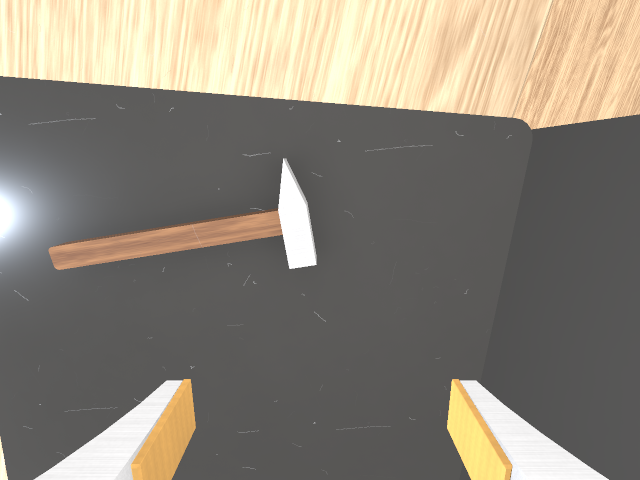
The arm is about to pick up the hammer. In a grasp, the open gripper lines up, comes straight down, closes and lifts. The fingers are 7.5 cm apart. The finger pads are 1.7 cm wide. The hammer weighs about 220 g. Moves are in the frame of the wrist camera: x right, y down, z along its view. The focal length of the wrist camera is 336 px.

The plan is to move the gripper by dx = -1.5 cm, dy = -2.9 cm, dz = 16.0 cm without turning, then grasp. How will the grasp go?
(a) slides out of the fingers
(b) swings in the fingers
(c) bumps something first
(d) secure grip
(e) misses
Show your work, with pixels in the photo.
Open fingertips: [252, 265] and [350, 265]
Their height above the table: 0.8 cm
Way in: clear.
The fingers overlap it by 1.2 cm from their tips.
Width at the pads: 2.0 cm
Once gripped, the pads press on it head-on.
Weight: about 220 g
Center of mass: [279, 224], 3.2 cm horizontally from the middle of where it's gripped
The pads can hold that.
Answer: d

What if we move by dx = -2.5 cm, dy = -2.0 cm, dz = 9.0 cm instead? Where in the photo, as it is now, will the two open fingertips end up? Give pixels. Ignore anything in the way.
[209, 290] and [342, 290]

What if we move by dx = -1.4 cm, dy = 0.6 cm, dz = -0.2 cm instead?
[142, 427] and [402, 427]

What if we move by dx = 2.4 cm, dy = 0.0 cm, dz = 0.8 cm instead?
[277, 391] and [514, 391]

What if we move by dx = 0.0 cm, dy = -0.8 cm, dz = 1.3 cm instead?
[209, 359] and [433, 359]
